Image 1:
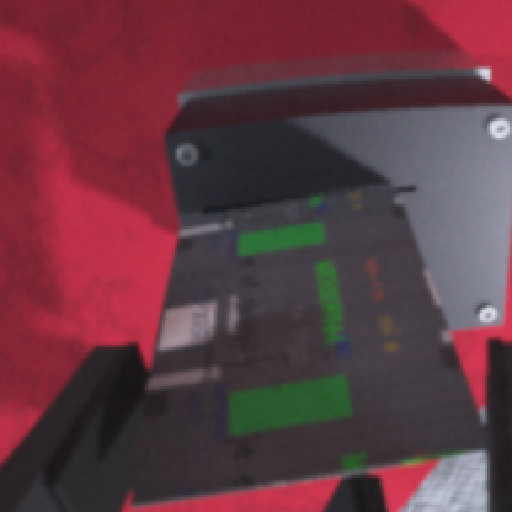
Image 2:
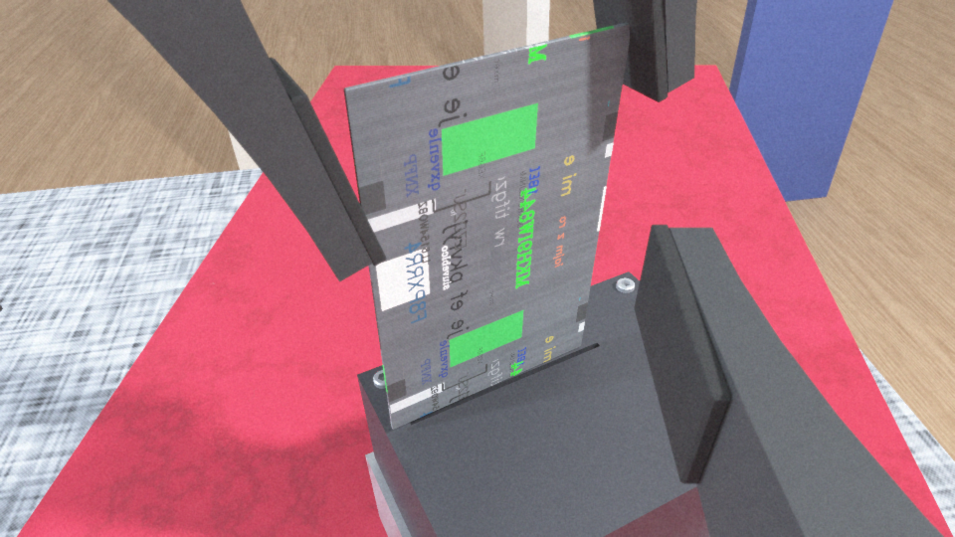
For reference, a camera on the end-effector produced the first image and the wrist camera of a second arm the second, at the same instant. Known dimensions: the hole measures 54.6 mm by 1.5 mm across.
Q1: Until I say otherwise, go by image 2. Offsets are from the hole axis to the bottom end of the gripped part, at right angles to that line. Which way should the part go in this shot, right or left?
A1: It should go right.
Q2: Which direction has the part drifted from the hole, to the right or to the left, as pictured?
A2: It has drifted to the left.
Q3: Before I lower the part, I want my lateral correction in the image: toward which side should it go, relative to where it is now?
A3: The right.
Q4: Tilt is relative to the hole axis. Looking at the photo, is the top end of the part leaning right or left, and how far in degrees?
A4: Right, 2°
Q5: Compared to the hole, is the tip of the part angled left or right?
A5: Left.
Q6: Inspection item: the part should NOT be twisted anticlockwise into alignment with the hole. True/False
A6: True
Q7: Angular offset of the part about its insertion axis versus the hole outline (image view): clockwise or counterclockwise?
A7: counterclockwise
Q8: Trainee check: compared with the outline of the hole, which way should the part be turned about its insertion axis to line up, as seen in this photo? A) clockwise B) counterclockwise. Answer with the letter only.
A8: A
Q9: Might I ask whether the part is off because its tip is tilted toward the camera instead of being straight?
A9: No
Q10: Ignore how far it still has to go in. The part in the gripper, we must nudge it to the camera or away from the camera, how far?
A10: Away from the camera, 2.2 mm.
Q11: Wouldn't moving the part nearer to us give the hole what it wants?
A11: No
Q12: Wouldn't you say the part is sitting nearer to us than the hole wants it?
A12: Yes
